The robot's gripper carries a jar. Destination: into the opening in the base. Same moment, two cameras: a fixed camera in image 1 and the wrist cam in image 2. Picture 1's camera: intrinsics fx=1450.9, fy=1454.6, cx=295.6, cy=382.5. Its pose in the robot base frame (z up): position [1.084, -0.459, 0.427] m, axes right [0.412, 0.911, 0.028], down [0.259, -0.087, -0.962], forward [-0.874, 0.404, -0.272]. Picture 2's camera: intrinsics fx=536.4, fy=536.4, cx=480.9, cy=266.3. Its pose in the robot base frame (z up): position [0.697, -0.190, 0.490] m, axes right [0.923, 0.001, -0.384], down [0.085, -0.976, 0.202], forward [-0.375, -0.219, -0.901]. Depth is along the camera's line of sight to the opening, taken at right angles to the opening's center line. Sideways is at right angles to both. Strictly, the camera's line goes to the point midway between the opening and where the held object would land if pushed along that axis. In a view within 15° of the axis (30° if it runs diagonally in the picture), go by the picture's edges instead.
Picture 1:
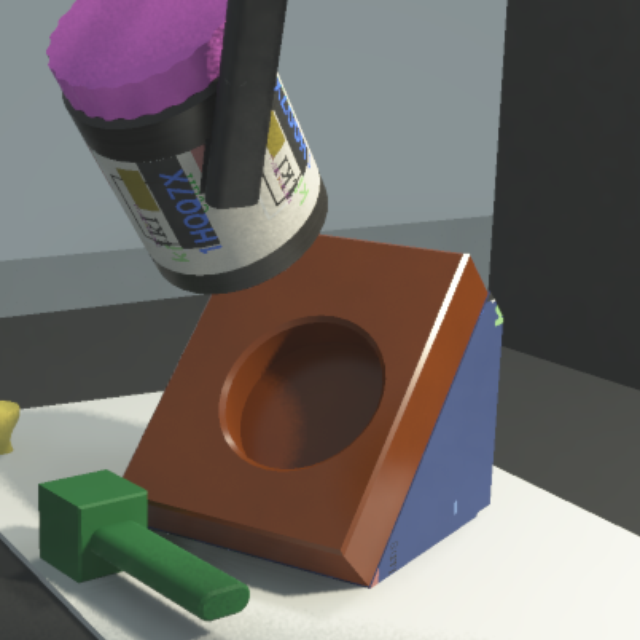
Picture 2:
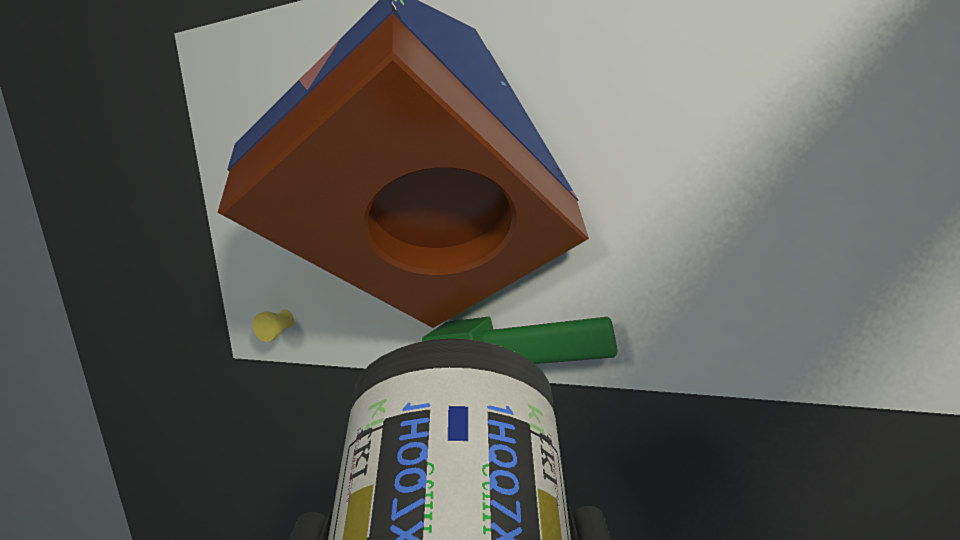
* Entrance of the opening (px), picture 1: (300, 391)
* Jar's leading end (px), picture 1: (241, 228)
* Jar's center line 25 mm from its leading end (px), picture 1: (215, 175)
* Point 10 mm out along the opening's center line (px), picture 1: (291, 378)
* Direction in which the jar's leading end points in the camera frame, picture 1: [0.31, 0.61, 0.72]
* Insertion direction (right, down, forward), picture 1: [0.37, 0.50, 0.78]
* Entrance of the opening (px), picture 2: (441, 226)
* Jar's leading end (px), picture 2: (453, 395)
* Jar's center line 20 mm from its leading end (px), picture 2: (452, 452)
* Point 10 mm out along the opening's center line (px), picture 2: (442, 242)
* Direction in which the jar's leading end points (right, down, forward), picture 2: [-0.02, -0.70, 0.72]
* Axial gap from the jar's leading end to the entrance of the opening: 93.3 mm
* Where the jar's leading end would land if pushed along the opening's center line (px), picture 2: (437, 200)
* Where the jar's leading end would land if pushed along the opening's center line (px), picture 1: (335, 366)
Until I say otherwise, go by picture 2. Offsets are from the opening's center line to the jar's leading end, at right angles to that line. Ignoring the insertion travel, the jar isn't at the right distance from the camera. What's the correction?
Move it farther from the camera.
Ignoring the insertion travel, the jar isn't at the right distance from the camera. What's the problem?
It's too close to the camera.
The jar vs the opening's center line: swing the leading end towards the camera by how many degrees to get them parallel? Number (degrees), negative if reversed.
6
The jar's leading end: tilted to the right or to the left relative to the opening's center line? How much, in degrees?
Right, 5 deg
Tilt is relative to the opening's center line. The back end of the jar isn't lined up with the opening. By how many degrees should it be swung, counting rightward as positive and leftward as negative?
+5°
